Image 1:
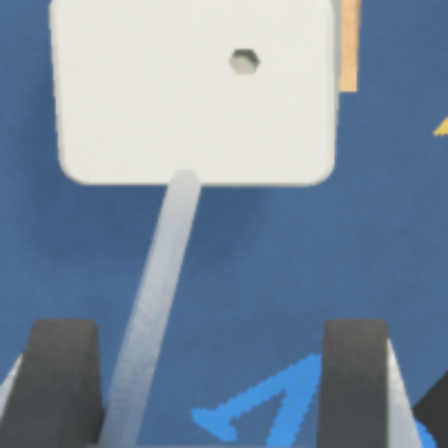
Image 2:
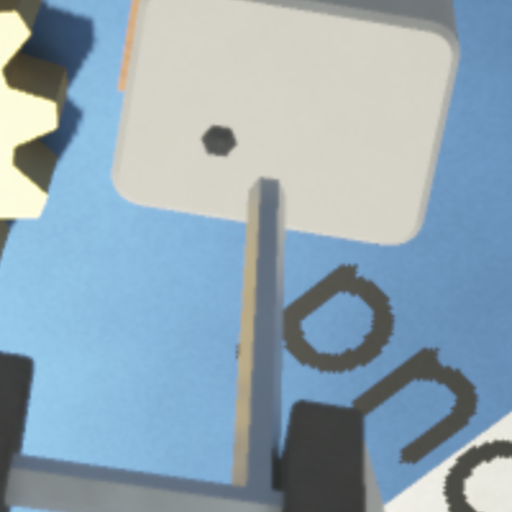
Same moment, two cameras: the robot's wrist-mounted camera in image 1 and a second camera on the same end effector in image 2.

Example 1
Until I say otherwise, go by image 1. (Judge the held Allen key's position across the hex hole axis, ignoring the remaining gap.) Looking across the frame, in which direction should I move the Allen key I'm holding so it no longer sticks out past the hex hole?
To the right.
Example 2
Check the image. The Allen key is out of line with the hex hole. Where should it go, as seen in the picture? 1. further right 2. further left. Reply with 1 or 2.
1
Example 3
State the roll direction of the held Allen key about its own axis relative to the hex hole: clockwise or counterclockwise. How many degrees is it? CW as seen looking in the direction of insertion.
0°
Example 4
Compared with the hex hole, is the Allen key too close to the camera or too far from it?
Too far
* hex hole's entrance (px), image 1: [244, 61]
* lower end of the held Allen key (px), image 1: [185, 181]
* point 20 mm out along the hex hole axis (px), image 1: [226, 148]
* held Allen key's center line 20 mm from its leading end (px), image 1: [155, 292]
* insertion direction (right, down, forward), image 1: [0.01, -0.32, 0.95]
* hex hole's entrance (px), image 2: [219, 140]
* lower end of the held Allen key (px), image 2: [267, 191]
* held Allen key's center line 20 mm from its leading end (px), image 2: [262, 317]
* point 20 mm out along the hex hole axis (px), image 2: [205, 246]
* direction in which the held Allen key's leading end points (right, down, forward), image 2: [-0.02, -0.32, 0.95]
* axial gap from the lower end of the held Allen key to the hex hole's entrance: 18 mm
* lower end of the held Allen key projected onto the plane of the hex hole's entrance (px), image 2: [273, 102]
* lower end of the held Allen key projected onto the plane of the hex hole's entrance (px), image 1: [205, 102]
